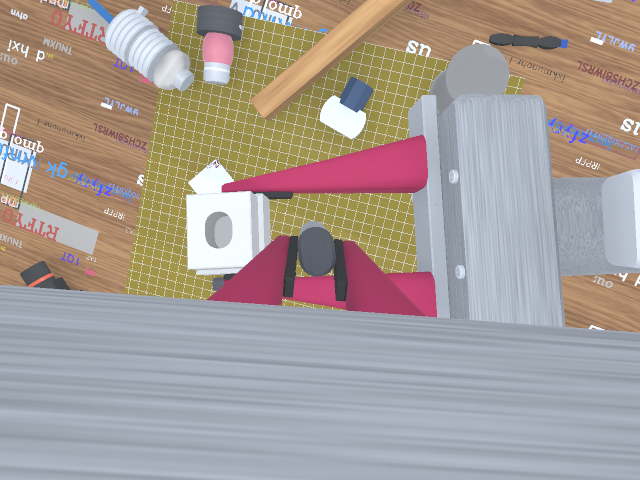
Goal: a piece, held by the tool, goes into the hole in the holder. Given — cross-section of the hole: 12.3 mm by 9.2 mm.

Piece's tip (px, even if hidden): x=313, y=238
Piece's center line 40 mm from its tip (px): x=316, y=249
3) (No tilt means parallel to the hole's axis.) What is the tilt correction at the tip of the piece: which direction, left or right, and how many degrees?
Right, 6°
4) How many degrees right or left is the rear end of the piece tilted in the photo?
6° right.
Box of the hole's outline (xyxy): [204, 211, 232, 248]
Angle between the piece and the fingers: 16°
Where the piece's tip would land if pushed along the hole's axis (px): x=314, y=238
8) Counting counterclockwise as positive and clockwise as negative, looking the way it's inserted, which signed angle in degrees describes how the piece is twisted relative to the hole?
4°
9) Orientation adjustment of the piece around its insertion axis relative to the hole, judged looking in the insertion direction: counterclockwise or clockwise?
clockwise
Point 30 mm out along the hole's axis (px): x=187, y=218
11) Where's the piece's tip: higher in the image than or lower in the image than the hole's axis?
Lower
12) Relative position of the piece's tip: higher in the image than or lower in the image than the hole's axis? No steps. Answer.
Lower
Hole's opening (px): x=218, y=229
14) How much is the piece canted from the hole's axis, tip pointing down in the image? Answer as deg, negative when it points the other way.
-9
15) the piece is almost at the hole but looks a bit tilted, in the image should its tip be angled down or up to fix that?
its tip should be angled down.
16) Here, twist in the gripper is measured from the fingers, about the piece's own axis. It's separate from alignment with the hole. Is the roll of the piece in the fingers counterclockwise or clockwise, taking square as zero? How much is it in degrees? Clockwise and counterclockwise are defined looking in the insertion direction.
Counterclockwise, 11°
